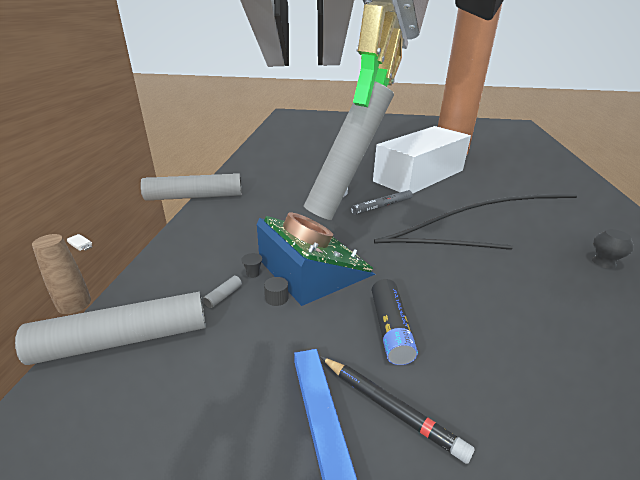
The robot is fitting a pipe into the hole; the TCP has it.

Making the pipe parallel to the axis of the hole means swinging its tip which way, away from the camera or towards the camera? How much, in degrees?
0.1° away

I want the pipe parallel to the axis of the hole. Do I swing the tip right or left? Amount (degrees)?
0.2° left

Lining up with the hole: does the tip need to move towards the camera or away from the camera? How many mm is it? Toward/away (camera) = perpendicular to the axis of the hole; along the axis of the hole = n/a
Unclear from this view: probably between 12.0 mm towards and 8.0 mm away. A closer look or another angle would help.

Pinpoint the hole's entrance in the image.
(310, 224)

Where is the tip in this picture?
(317, 212)

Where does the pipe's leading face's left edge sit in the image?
(303, 205)

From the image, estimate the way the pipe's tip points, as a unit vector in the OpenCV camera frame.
[-0.43, 0.87, 0.22]

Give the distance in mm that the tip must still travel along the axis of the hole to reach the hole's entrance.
11.8 mm

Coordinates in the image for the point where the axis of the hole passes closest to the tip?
(316, 212)

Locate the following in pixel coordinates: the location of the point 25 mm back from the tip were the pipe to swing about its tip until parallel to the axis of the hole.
(330, 187)

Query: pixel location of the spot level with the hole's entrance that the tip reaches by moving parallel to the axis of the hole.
(311, 224)
